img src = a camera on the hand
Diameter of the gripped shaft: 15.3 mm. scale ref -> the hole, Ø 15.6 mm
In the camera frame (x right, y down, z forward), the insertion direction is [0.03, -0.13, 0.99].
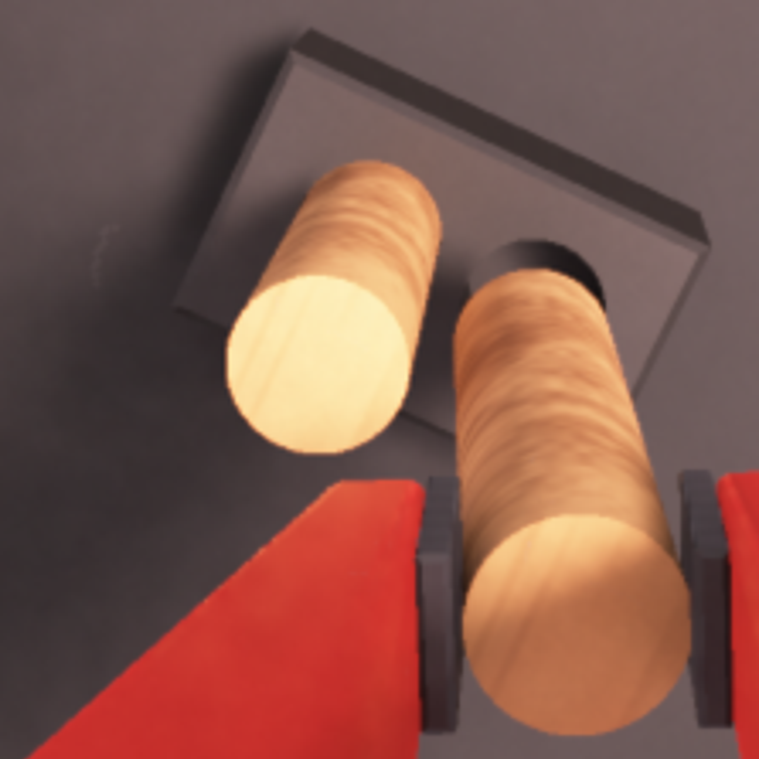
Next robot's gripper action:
Swing the gripped shaft's back end 3 degrees to the left, pivoting on its tip. Move the gripped shaft 1.9 mm toward the bottom of the picture. Then push it straight in.

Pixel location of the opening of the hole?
[533, 310]

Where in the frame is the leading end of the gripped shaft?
[532, 346]

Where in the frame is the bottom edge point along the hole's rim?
[533, 380]

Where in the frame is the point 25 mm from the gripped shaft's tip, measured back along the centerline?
[544, 420]

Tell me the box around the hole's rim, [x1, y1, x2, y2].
[461, 239, 605, 380]

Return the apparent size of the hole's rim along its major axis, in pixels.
145 px

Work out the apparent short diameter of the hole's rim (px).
141 px

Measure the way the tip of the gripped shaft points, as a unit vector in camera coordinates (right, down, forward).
[-0.02, -0.13, 0.99]

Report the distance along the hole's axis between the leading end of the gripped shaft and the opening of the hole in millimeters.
Unclear from nearly end-on: roughly 1 to 27 mm. A side view would help.

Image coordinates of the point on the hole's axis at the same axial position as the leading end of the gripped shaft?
[531, 365]

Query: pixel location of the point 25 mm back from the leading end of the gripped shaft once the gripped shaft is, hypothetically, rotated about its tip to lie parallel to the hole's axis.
[529, 420]

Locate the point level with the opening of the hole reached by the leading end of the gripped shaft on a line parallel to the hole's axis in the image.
[533, 292]
